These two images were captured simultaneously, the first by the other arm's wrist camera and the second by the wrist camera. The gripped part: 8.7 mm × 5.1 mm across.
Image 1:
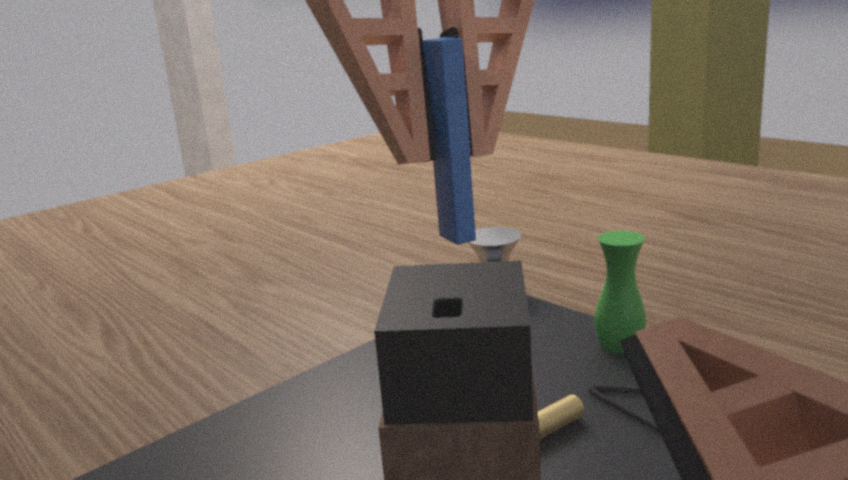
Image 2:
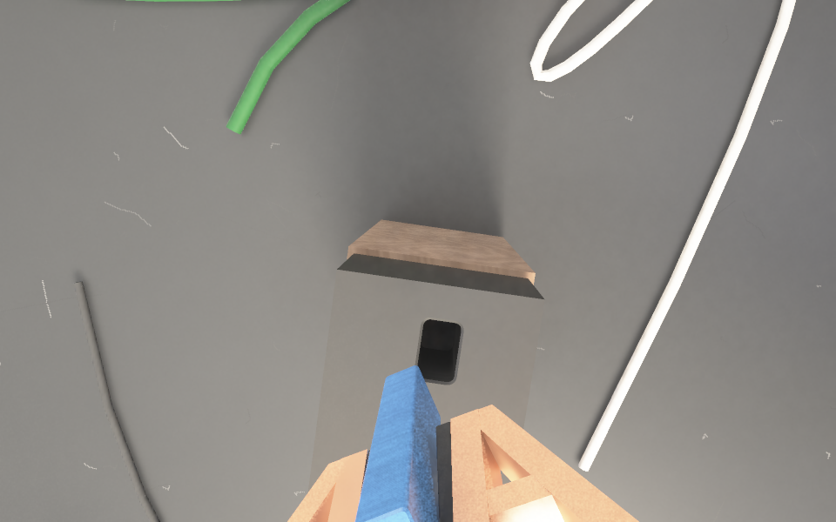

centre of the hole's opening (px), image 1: [447, 307]
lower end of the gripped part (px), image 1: [457, 238]
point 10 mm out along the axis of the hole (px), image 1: [444, 266]
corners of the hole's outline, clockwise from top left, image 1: [435, 299], [461, 298], [460, 316], [432, 317]
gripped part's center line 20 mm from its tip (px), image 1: [450, 150]
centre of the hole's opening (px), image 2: [438, 351]
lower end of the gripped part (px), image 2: [413, 398]
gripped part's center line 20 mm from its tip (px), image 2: [408, 454]
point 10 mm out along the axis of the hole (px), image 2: [438, 367]
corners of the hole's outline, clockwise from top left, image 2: [424, 318], [462, 324], [453, 383], [415, 378]
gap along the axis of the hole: 15.2 mm
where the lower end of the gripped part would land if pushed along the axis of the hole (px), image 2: [416, 369]
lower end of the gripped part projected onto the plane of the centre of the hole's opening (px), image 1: [461, 300]

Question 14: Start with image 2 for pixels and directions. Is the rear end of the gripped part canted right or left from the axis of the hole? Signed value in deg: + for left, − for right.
-1

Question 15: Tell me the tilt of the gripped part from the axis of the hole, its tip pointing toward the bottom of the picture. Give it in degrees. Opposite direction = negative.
-1

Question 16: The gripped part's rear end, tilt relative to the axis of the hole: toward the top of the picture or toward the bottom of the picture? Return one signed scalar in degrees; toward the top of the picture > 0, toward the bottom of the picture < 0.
-1

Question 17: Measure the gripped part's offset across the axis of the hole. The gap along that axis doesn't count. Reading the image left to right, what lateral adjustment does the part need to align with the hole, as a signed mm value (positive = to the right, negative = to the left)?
+3.5 mm

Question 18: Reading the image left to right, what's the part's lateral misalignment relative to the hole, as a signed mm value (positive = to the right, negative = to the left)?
-3.5 mm

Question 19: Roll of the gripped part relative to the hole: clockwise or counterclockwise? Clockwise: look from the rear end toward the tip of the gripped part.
counterclockwise

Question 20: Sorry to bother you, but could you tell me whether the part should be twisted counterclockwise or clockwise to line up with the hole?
Clockwise

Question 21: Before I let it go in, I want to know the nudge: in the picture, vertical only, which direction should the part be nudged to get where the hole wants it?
Up

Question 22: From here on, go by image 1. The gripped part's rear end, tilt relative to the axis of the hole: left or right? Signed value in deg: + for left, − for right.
1

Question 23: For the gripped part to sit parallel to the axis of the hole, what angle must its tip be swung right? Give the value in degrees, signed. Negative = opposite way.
-1
